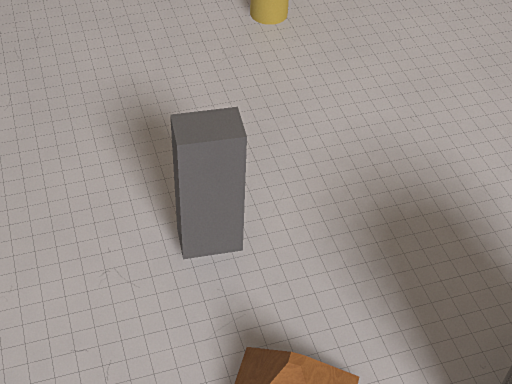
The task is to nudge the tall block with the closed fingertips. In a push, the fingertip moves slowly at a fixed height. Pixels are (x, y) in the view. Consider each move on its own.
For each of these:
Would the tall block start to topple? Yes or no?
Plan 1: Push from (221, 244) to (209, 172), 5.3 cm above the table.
Yes
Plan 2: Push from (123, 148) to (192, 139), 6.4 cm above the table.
Yes
